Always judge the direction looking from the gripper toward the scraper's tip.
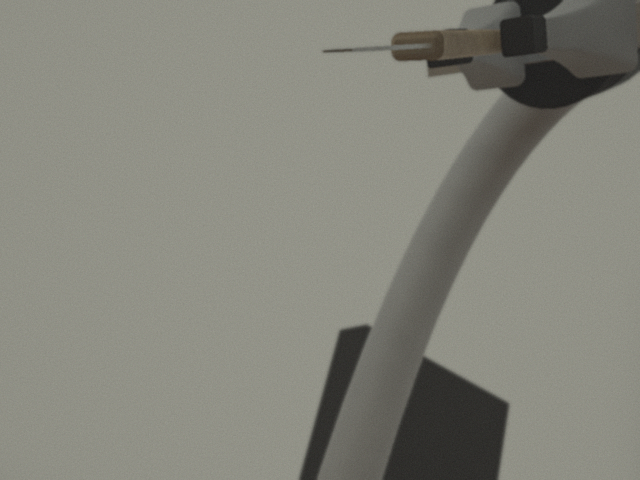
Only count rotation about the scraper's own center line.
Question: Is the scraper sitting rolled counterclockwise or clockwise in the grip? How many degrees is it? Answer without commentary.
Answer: counterclockwise, 6.0 degrees
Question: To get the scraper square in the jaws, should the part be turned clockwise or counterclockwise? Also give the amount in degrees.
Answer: clockwise, 6.0 degrees
